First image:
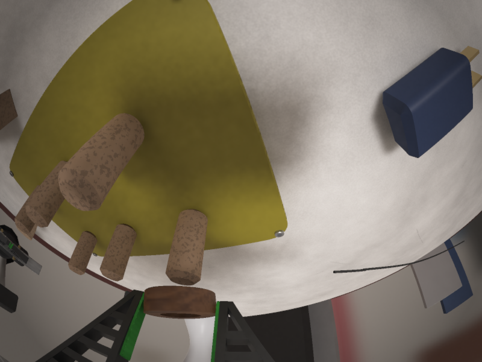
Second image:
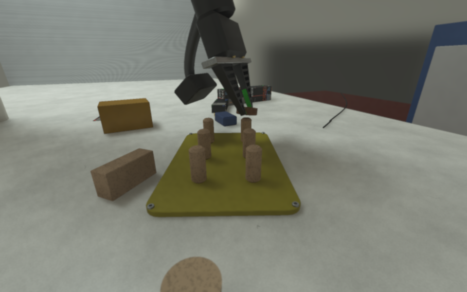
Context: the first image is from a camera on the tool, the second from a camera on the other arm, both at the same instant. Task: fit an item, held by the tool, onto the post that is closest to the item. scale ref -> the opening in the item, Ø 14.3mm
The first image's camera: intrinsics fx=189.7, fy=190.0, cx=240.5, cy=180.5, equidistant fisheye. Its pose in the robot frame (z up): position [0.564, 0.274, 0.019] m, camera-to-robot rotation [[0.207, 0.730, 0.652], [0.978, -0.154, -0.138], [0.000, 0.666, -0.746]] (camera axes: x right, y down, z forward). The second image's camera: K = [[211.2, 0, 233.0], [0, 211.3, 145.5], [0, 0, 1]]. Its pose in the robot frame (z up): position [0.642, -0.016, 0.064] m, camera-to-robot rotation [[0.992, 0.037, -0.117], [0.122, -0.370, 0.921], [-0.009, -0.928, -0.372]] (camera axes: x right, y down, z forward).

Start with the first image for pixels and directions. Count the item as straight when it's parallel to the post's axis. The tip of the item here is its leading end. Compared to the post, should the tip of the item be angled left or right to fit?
Right.
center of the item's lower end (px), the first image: [179, 294]
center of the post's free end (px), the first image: [182, 281]
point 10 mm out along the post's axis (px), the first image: [178, 307]
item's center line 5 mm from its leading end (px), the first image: [180, 307]
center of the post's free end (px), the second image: [246, 118]
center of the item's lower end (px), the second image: [246, 114]
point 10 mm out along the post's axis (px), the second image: [246, 110]
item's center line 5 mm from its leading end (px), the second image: [246, 110]
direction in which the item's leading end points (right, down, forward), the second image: [-0.08, 0.96, 0.25]
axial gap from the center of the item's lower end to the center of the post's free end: 5 mm
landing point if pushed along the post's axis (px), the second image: [246, 118]
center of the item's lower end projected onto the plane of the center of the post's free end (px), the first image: [181, 281]
